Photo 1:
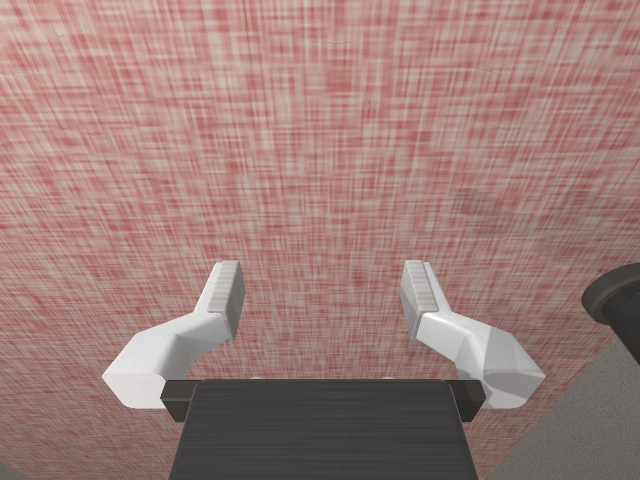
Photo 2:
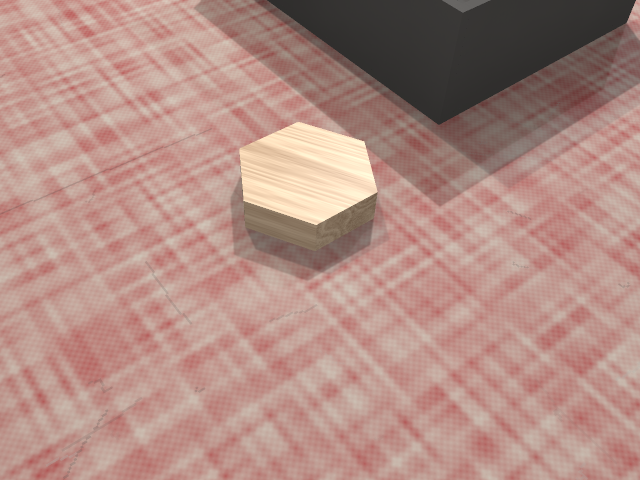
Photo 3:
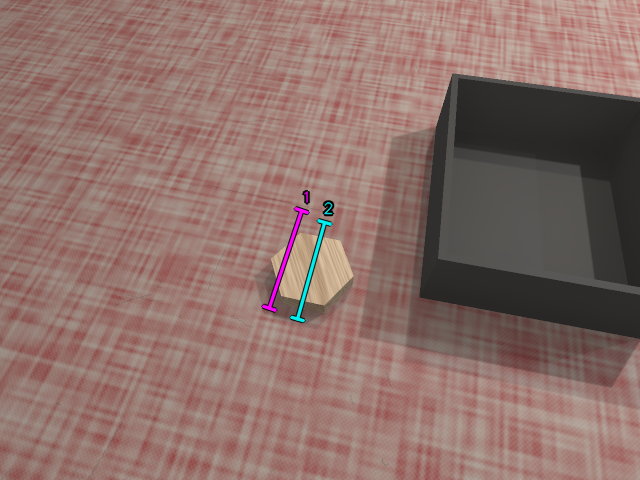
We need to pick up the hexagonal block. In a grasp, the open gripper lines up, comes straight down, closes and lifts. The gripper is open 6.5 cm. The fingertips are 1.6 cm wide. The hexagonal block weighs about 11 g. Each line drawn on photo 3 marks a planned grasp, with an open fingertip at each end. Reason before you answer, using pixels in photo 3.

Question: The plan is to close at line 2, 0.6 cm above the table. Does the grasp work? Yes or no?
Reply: Open fingertips: [297, 318] and [324, 222]
Way in: clear.
The fingers overlap it by 0.6 cm from their tips.
Width at the pads: 4.1 cm
Once gripped, the pads press on it head-on.
Weight: about 11 g
Center of mass: [312, 272], 0.1 cm horizontally from the middle of where it's gripped
The pads can hold that.
Answer: Yes
